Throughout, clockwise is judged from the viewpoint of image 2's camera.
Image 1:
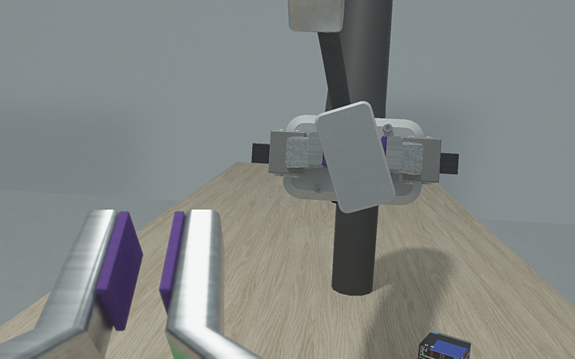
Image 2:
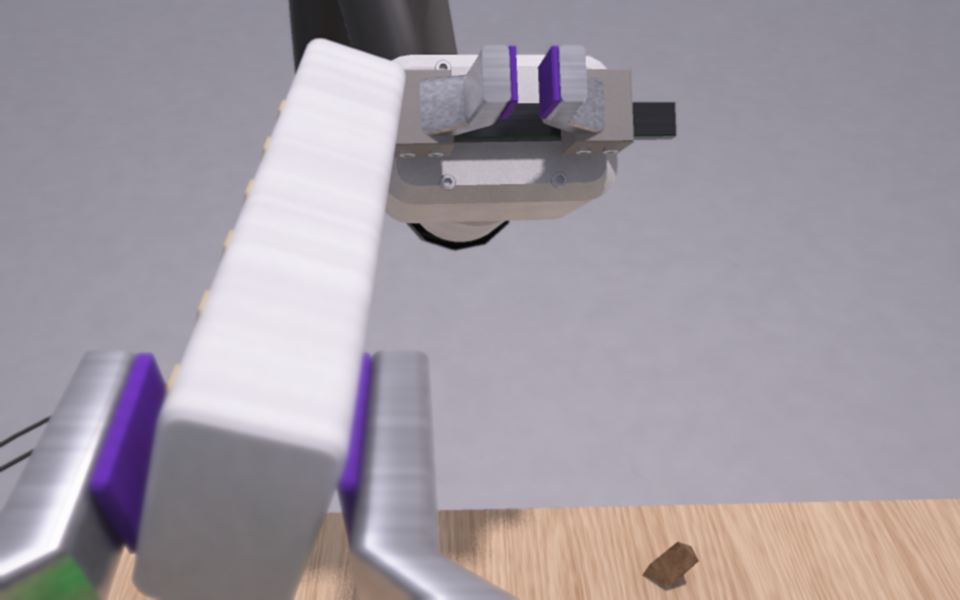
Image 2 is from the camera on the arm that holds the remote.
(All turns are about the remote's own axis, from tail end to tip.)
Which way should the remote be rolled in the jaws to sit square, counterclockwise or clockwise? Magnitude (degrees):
counterclockwise, 19 degrees

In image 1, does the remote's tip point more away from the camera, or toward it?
toward

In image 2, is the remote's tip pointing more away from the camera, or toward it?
away
